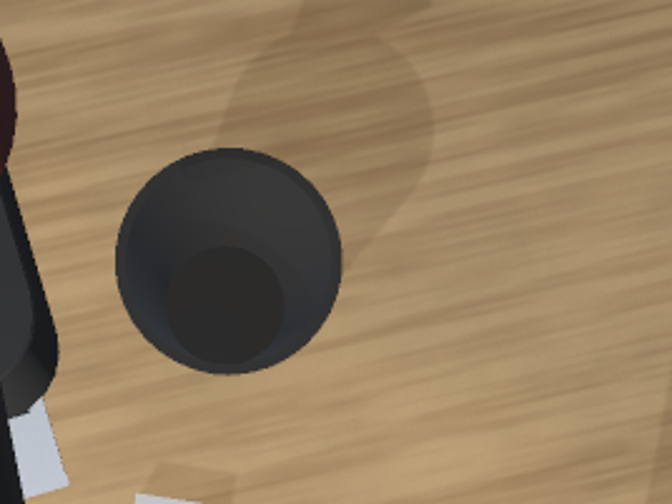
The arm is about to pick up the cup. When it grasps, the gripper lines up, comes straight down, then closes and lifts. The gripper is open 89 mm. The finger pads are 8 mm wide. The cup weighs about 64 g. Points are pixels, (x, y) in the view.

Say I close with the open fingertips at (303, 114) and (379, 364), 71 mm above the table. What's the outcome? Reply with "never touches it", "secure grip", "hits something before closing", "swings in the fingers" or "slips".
slips
